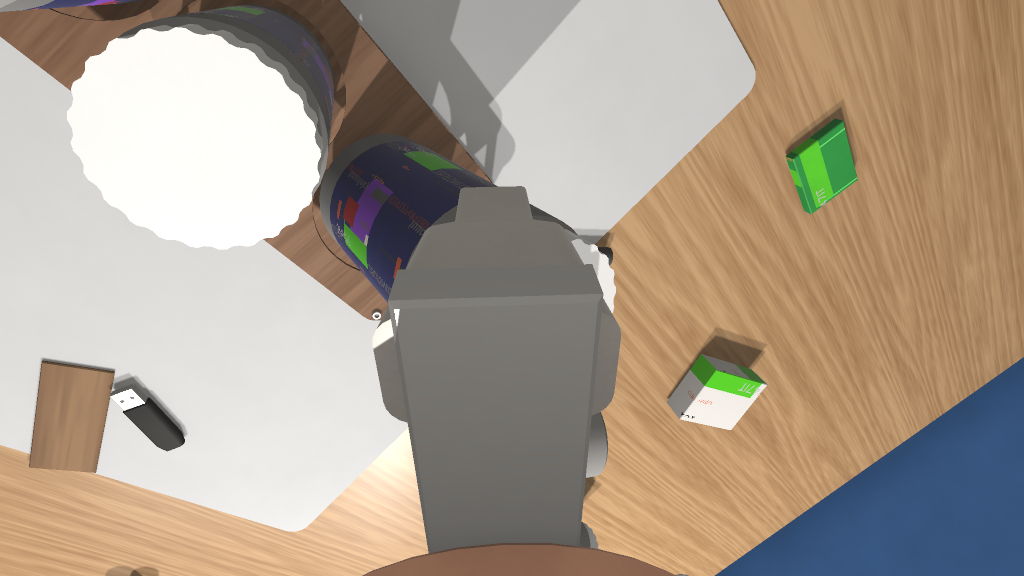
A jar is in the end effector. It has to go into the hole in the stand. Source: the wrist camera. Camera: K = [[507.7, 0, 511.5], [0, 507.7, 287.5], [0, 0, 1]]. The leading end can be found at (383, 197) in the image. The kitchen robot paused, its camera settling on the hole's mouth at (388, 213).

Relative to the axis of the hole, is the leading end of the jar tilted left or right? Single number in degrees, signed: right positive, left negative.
-18
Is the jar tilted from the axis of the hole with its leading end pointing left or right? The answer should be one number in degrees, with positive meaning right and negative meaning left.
-18
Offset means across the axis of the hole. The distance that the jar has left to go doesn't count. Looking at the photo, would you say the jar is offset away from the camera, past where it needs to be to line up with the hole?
No
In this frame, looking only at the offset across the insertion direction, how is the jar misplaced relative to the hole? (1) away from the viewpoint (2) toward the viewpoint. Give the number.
2
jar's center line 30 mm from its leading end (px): (411, 220)
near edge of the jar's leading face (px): (373, 138)
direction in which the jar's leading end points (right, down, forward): [-0.56, -0.43, 0.71]
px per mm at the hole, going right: 2.2
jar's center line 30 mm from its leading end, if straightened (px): (388, 223)
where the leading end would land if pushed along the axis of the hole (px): (382, 191)
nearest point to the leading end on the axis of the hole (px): (389, 220)
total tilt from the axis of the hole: 18°
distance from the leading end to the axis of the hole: 11.1 mm
